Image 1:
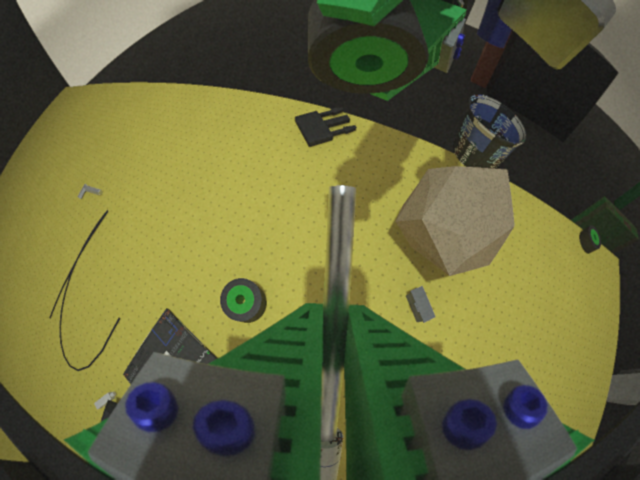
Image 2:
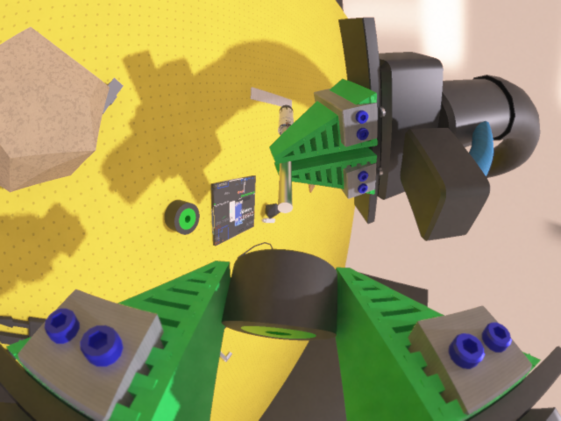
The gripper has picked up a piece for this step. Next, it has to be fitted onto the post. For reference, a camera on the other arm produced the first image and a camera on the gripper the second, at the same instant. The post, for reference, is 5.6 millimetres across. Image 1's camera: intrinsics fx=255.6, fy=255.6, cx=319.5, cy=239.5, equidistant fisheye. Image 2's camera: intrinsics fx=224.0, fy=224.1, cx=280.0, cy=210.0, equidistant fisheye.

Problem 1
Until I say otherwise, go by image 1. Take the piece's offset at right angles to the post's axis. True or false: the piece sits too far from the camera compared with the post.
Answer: False

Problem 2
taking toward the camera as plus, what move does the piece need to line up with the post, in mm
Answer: -1 mm

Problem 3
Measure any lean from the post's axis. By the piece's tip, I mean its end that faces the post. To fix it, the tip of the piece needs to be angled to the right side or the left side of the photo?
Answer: It needs to be angled to the left side.

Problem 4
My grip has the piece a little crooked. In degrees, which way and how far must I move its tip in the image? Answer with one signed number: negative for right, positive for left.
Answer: 4.3°

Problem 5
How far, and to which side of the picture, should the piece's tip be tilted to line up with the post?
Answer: 4.3° to the left

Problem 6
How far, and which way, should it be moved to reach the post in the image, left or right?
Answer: 5 mm left

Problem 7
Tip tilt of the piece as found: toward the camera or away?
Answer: As found, the tip is tilted 5.3° toward the camera.

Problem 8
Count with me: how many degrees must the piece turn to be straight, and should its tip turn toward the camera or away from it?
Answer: 5.3 degrees, away from the camera.

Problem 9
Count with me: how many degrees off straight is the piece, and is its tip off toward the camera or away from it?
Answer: 5.3 degrees, toward the camera.
